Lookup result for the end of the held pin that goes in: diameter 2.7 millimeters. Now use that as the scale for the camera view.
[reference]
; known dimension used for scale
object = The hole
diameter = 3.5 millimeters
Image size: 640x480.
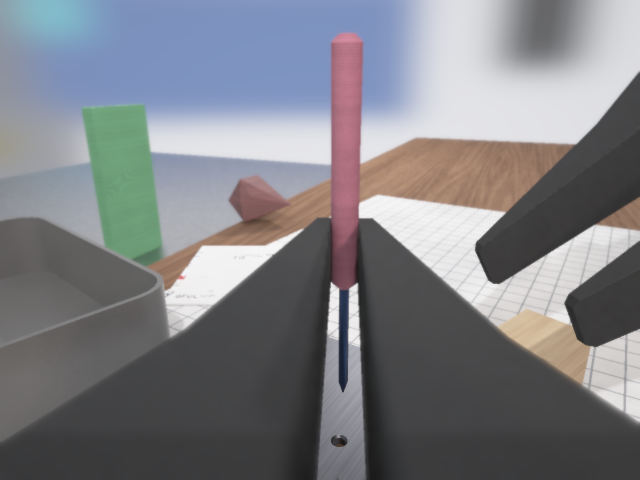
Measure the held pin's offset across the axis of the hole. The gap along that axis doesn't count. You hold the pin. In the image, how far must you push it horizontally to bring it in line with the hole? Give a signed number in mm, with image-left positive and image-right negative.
+0.9 mm
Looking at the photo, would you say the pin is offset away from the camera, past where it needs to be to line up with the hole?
Yes
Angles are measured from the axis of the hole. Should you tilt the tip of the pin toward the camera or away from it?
toward
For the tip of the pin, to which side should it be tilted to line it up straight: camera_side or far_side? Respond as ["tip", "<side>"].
["tip", "camera_side"]
